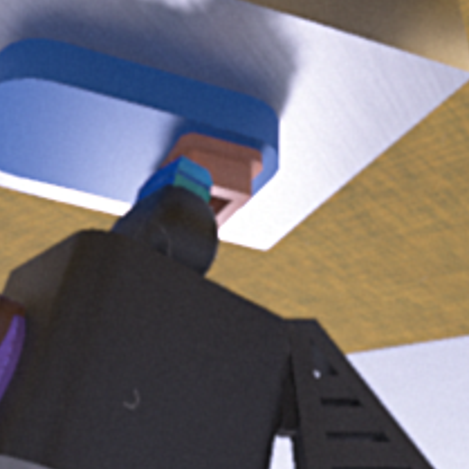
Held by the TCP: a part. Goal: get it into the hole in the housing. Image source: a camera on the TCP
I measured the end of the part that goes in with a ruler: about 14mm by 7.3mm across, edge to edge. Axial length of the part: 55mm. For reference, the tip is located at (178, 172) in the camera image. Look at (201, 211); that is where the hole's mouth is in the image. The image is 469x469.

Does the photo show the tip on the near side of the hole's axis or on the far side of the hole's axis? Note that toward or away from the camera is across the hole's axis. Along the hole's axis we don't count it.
Near side
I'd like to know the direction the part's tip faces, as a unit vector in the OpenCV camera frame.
[0.27, -0.81, 0.51]
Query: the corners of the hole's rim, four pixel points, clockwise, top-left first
(197, 190), (233, 199), (204, 229), (170, 221)
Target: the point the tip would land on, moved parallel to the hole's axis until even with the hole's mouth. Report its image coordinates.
(178, 167)
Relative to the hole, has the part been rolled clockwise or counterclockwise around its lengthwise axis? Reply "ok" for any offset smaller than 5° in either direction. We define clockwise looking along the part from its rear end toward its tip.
Clockwise
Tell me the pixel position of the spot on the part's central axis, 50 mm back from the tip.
(96, 460)
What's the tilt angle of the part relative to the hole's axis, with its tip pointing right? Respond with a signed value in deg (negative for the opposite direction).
+10
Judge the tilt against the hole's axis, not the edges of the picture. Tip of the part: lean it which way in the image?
Left
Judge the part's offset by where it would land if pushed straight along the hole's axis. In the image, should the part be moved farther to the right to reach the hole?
Yes
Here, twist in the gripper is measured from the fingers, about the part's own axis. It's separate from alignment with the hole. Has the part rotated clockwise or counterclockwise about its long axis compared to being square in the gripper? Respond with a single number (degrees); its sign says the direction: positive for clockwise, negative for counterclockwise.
+29
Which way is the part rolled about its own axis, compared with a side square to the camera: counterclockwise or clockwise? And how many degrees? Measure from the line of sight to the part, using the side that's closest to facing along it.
Clockwise, 25°
